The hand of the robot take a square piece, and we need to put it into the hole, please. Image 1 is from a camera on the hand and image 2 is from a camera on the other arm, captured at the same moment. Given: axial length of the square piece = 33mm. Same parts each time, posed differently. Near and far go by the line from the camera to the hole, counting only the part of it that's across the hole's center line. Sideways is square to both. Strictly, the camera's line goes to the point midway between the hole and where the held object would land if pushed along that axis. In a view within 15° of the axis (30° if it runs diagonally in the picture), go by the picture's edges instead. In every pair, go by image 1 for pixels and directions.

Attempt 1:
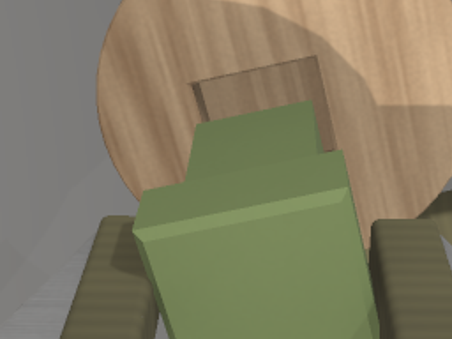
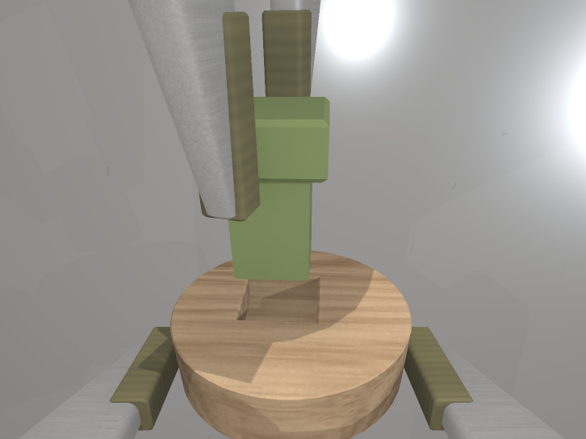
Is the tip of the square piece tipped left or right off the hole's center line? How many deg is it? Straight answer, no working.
0°
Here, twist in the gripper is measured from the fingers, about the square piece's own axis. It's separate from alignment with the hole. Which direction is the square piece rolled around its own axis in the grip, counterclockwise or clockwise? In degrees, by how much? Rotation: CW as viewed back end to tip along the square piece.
Counterclockwise, 14°
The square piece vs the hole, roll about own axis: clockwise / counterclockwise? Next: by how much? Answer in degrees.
0°
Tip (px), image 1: (267,163)
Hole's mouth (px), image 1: (266,128)
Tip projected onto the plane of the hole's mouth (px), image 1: (267,133)

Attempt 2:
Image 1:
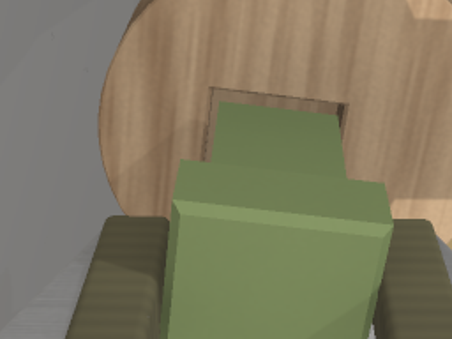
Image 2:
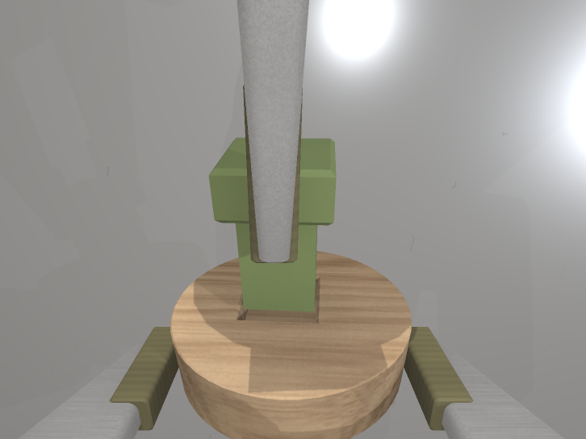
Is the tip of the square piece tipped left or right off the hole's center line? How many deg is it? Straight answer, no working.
0°
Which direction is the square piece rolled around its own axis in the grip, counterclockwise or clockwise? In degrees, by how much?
Clockwise, 7°
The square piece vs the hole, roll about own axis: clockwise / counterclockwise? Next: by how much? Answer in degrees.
0°
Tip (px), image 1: (270,160)
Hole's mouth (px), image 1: (269,157)
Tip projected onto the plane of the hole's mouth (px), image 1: (271,153)

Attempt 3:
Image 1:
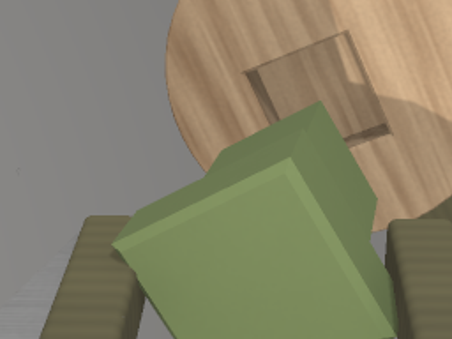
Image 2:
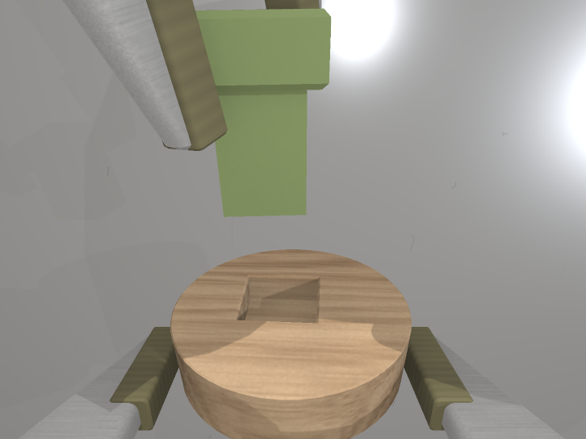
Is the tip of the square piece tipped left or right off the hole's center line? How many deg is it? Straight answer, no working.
0°
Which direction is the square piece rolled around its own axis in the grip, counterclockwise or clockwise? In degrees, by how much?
Counterclockwise, 31°
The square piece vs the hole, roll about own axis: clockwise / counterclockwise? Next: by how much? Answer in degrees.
Counterclockwise, 6°
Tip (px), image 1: (299,174)
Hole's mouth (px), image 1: (317,104)
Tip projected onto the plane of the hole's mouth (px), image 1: (322,116)

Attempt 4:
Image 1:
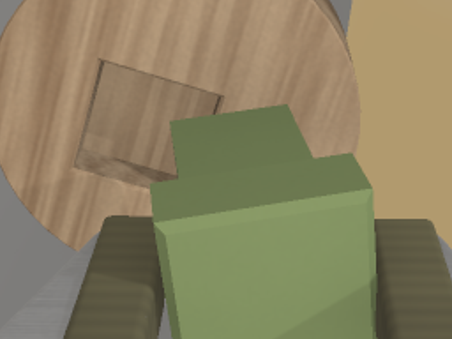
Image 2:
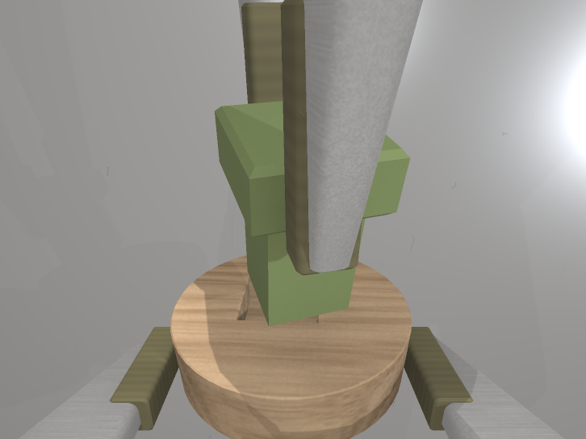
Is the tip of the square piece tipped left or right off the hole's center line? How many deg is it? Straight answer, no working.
Left, 9°
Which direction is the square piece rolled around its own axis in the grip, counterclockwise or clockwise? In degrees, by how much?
Counterclockwise, 6°
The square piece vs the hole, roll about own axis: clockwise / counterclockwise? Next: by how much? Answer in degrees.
Counterclockwise, 23°
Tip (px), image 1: (234,165)
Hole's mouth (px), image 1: (145,134)
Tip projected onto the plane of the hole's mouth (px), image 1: (237,131)

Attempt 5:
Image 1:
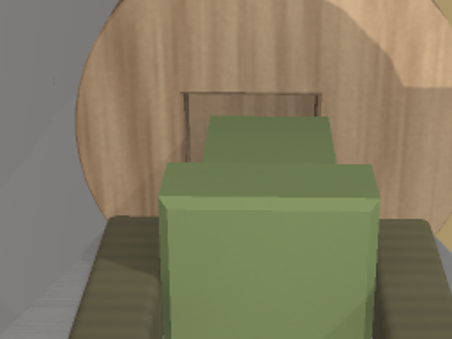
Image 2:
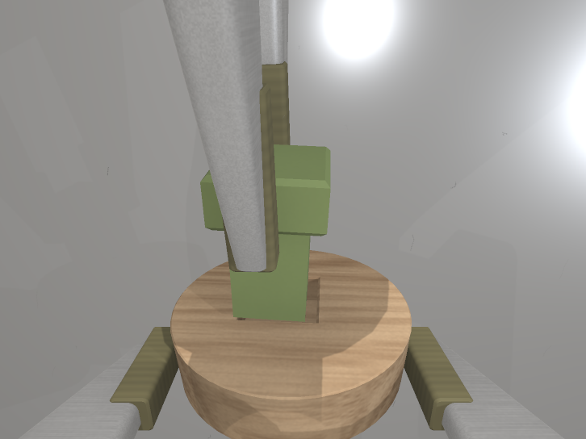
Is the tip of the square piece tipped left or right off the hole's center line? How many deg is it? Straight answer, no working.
0°
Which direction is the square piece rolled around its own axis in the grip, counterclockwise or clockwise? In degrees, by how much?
0°
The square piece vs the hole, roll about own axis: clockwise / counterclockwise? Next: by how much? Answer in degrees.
0°
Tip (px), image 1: (269,170)
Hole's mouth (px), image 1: (250,157)
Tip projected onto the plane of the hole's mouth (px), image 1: (269,166)

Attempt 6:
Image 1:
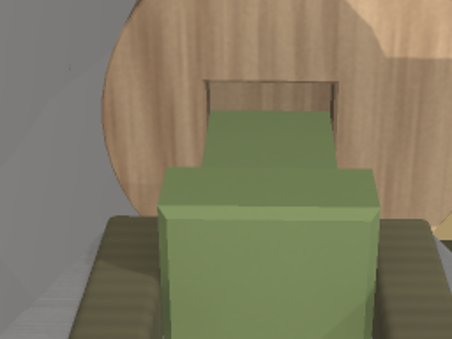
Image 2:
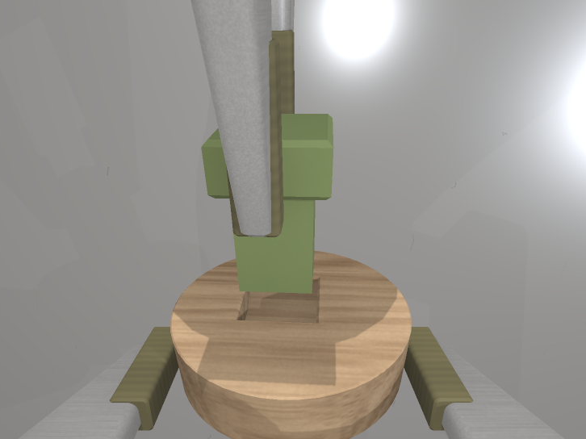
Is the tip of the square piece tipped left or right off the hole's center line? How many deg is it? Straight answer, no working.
0°
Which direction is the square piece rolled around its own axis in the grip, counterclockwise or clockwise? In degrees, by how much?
0°
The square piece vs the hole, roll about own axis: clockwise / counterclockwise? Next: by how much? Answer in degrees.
0°
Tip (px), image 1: (269,163)
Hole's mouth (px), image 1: (269,142)
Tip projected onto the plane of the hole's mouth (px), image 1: (269,142)
